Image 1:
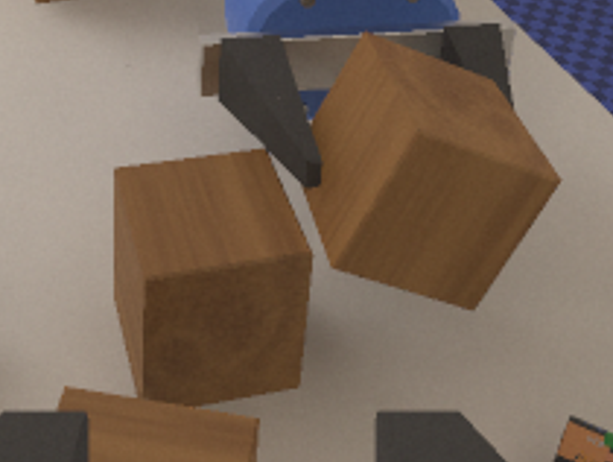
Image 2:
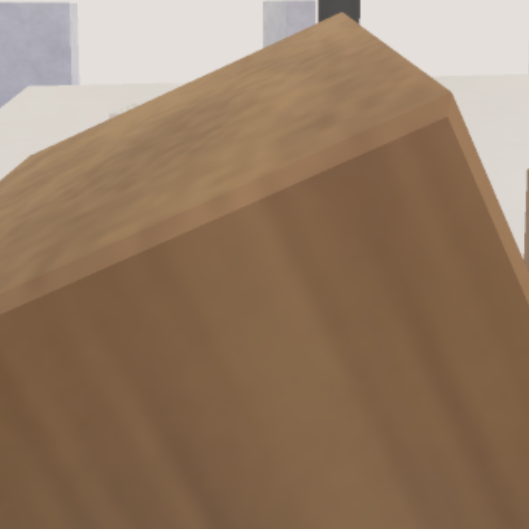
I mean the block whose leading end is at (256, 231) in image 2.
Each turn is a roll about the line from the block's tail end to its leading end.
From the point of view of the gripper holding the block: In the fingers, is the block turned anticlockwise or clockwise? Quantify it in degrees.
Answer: 24.9 deg anticlockwise
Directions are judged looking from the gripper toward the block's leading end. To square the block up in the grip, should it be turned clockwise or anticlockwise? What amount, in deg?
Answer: 24.9 deg clockwise
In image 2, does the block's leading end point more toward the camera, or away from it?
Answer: Away
